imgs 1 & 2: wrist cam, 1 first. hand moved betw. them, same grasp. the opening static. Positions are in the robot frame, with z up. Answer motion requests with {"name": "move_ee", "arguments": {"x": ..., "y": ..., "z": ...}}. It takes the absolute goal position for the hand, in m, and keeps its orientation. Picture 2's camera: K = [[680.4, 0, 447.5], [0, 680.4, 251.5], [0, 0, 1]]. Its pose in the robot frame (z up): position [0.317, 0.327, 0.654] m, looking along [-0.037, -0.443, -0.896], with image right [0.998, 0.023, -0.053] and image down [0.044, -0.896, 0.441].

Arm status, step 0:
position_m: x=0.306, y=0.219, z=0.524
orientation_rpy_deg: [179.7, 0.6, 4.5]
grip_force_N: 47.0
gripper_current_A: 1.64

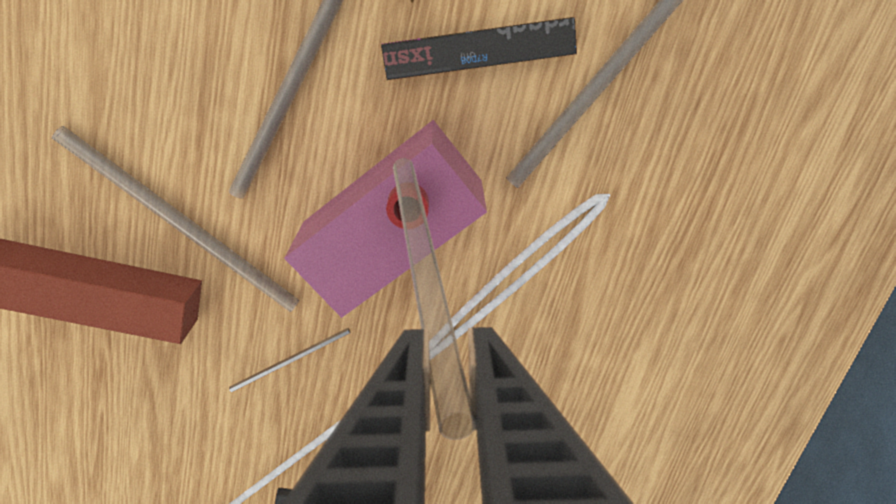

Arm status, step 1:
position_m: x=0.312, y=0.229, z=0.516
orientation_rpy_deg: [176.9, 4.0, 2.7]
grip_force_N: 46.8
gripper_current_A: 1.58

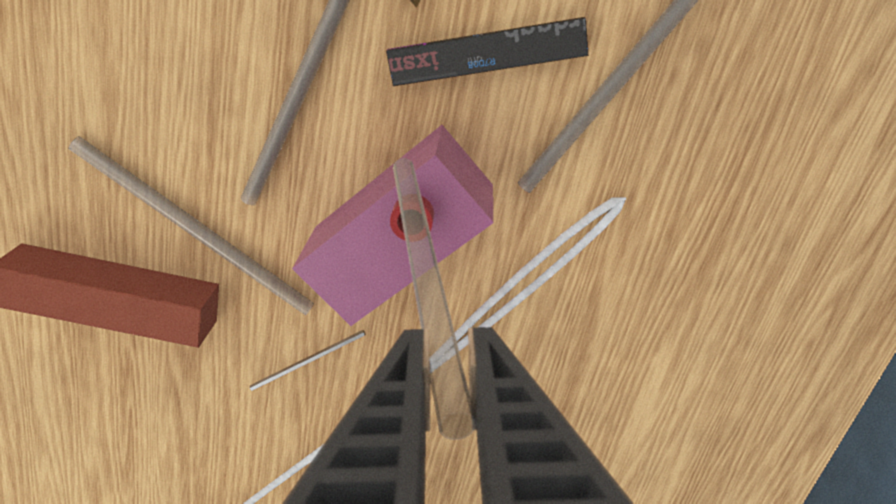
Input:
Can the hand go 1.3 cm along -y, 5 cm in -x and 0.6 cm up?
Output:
{"name": "move_ee", "arguments": {"x": 0.262, "y": 0.216, "z": 0.522}}
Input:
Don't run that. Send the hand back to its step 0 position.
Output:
{"name": "move_ee", "arguments": {"x": 0.306, "y": 0.219, "z": 0.524}}
